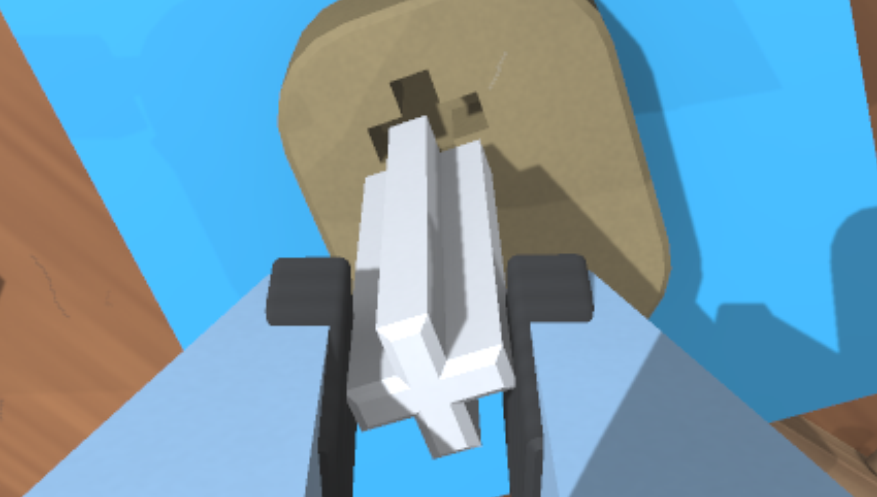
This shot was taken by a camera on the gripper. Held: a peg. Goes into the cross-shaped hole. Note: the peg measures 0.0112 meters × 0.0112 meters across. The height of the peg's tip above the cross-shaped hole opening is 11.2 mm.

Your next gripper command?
It's lined up and straight, so guide it straight in.

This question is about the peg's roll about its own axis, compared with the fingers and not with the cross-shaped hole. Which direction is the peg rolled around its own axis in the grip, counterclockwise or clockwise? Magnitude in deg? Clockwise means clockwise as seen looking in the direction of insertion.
18.8° counterclockwise
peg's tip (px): [428, 171]
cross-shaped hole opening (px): [427, 128]
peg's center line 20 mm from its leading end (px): [429, 271]
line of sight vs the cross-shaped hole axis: 21.1°
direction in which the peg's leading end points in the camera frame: [0.01, -0.51, 0.86]
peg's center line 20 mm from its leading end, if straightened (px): [429, 271]
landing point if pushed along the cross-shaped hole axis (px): [427, 128]
